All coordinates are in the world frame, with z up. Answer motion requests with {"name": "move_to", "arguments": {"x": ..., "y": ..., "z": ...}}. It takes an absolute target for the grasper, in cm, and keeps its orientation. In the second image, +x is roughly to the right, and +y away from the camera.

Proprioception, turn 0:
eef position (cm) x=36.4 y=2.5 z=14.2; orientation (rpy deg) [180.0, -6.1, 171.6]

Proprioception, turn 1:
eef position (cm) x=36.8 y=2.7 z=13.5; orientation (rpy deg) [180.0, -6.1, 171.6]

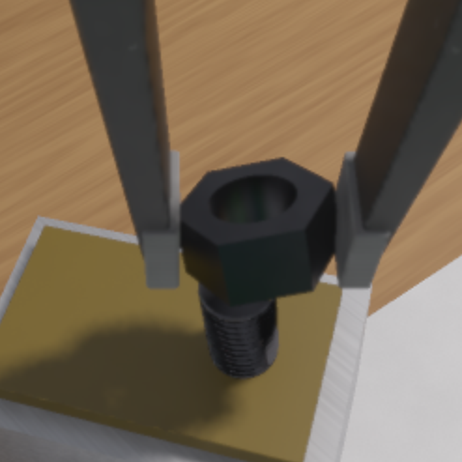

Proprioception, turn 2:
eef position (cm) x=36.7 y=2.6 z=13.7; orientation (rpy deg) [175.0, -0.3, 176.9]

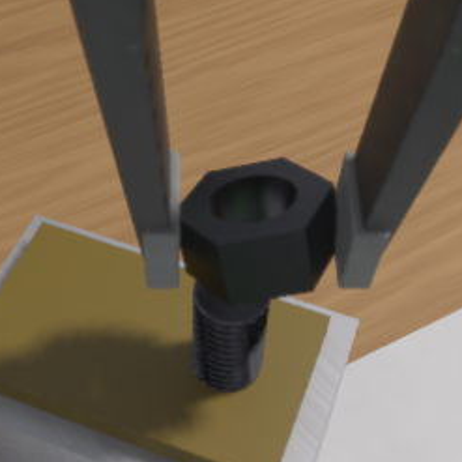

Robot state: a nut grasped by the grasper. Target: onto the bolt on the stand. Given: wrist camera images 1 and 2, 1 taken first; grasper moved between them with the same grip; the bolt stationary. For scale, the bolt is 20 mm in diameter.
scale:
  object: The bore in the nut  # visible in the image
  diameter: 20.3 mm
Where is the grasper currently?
x=36.7 y=2.6 z=13.7
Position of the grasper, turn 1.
x=36.8 y=2.7 z=13.5
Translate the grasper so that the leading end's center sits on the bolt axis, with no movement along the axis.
{"name": "move_to", "arguments": {"x": 36.0, "y": 2.6, "z": 13.7}}
